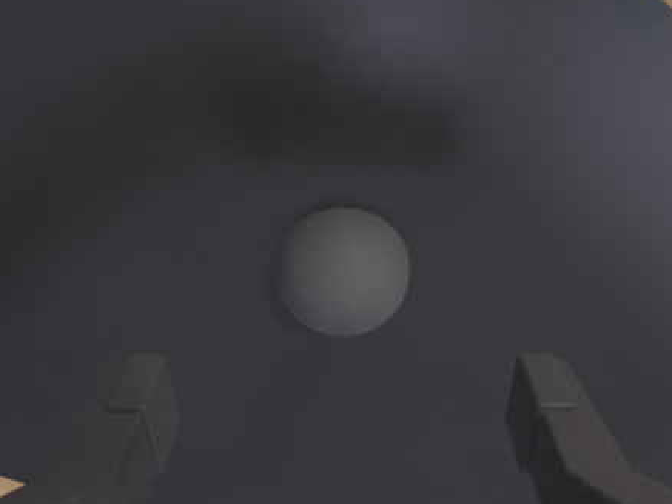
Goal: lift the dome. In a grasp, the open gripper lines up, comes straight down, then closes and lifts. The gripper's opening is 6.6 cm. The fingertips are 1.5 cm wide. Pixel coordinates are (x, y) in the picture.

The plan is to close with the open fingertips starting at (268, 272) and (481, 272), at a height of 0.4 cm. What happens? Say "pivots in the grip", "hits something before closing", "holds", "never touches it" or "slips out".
holds
